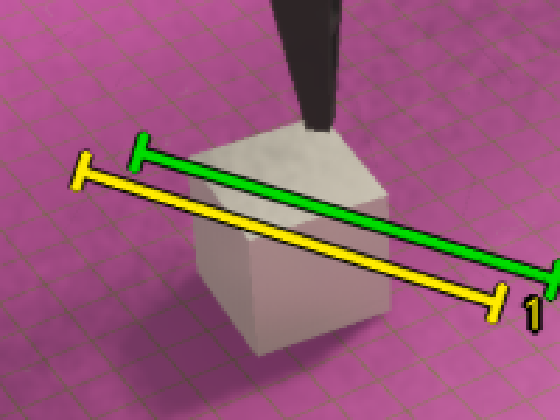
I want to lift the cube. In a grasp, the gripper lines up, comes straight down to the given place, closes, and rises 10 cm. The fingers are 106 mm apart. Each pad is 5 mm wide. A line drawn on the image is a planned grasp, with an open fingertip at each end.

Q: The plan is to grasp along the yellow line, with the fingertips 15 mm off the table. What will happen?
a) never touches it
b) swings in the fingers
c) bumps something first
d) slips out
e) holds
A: e
